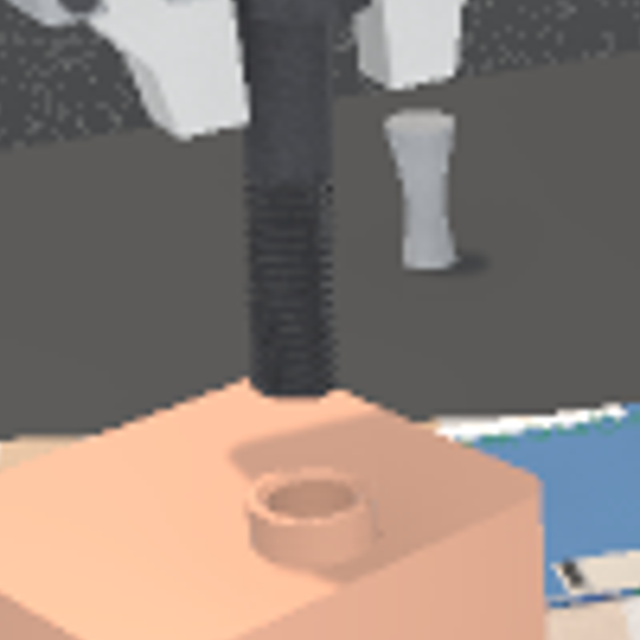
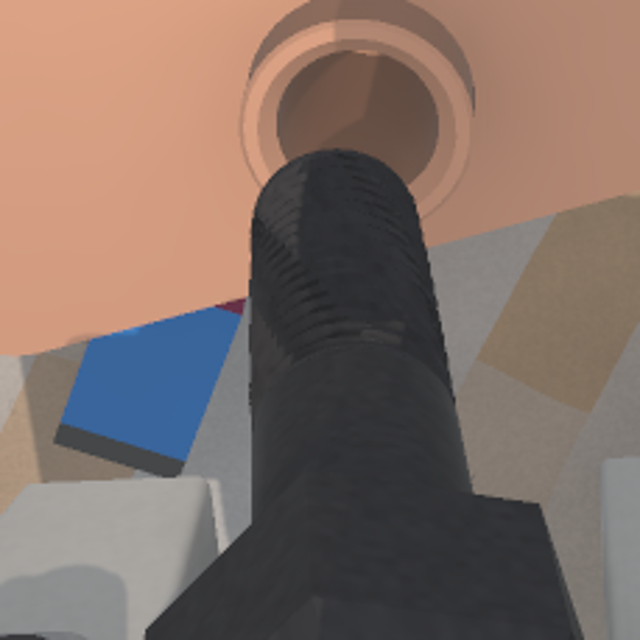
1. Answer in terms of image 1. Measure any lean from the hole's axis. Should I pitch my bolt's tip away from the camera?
Yes.
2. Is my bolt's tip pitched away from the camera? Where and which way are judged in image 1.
No.
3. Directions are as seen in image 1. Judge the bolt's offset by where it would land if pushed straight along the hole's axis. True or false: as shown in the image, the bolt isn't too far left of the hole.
False
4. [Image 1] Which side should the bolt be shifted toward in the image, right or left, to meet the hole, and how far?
Right, 0.7 mm
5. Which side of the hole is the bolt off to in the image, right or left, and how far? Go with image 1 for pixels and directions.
Left, 0.7 mm
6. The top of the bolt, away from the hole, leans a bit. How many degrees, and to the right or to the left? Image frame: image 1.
5° to the right
